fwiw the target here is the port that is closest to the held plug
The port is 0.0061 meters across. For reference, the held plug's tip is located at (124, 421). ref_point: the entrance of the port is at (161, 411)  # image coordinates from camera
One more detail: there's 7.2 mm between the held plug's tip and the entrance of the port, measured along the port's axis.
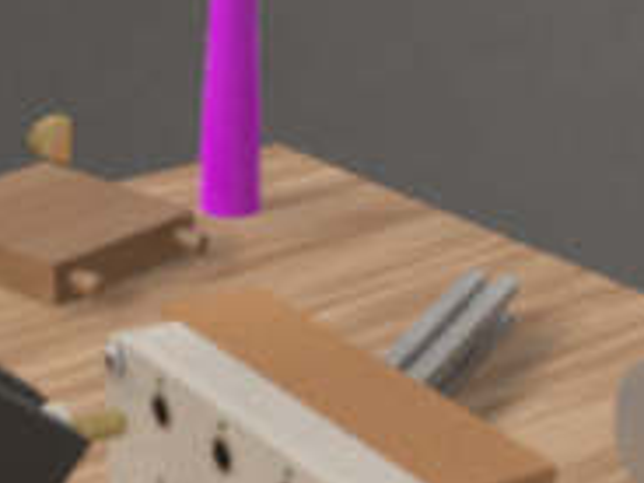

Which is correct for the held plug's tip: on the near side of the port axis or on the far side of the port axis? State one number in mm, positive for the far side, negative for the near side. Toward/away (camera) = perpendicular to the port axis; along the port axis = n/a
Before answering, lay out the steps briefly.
Leading end at (124, 421), port at (161, 411)
Gap along the axis ≈ 7.2 mm
Pushed straight in, it lands at (157, 413)
Its miss has a component of 4.2 px to the far side
Scale that way ≈ 2.5 px/mm
Offset = 4.2 / 2.5 = 1.7 mm
Answer: 1.7

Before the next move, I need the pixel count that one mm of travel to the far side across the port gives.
2.5

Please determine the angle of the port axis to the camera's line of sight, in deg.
62 deg

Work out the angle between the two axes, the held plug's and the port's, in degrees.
11 deg
